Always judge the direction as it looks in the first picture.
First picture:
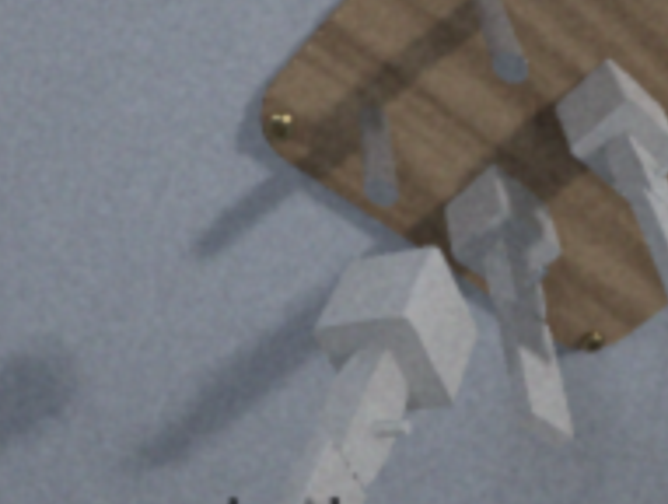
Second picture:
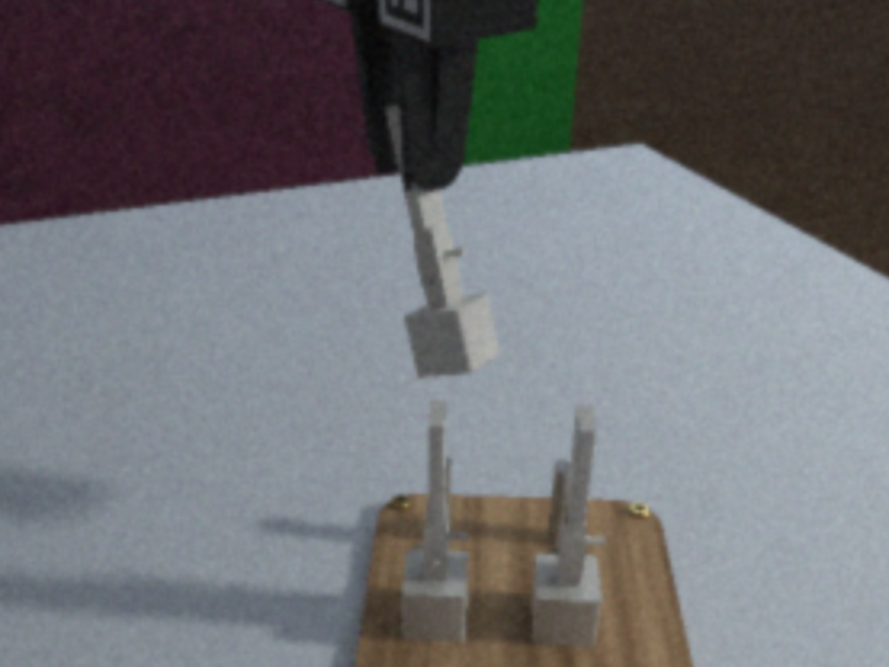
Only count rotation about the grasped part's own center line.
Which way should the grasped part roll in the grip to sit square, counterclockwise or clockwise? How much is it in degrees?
clockwise, 29.3 degrees
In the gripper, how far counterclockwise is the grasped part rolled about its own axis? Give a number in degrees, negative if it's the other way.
+29.3
